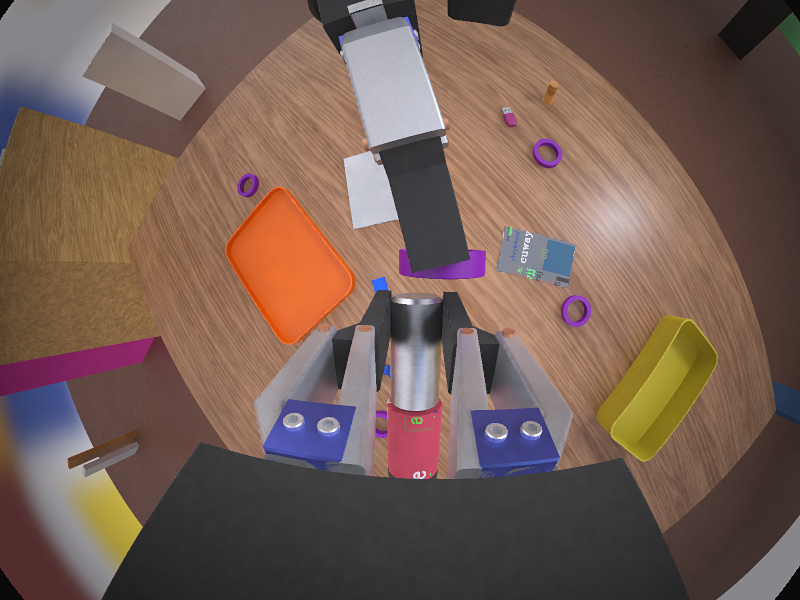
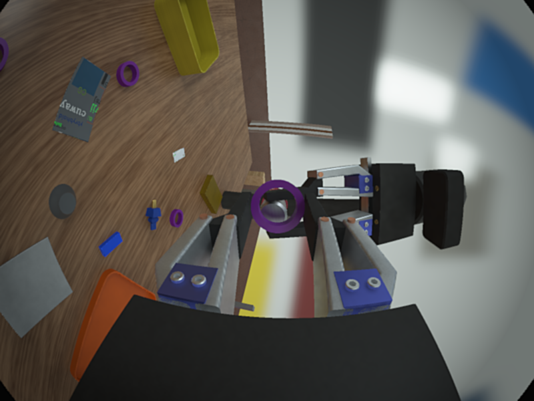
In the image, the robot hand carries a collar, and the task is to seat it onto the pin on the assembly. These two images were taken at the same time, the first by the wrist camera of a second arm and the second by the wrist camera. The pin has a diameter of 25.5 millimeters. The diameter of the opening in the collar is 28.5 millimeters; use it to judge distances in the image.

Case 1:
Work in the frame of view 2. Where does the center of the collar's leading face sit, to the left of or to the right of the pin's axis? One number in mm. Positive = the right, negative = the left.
5
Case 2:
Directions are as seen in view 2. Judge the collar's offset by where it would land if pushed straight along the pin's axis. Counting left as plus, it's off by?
-5 mm
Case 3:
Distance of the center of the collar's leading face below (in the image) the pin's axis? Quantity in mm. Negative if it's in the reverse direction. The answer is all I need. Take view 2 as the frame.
-12
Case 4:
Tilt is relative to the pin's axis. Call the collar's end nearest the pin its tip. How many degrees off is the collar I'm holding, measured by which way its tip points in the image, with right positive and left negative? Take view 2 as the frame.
-2°
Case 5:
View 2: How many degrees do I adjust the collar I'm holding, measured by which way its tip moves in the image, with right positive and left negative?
2°
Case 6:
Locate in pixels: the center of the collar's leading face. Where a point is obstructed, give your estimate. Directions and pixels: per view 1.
[442, 273]
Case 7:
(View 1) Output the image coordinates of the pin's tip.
[416, 295]
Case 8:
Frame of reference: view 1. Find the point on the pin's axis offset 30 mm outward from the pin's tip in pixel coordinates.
[417, 233]
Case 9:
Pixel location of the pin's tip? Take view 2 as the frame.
[272, 216]
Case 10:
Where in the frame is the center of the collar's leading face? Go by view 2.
[277, 204]
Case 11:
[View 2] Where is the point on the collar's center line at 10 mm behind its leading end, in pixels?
[277, 206]
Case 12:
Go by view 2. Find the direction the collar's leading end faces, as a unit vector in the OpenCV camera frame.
[0.03, -0.13, 0.99]
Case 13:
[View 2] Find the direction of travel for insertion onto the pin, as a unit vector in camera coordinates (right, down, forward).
[0.07, -0.13, 0.99]
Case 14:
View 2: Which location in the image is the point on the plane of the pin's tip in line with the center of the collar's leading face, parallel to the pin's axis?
[277, 202]
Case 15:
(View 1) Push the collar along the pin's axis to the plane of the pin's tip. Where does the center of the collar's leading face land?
[441, 297]
